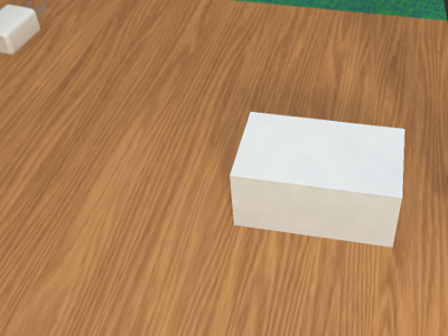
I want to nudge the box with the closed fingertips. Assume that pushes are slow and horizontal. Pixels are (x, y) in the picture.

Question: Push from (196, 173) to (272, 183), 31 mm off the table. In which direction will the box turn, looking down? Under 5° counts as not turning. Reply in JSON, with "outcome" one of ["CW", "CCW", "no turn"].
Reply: {"outcome": "CCW"}
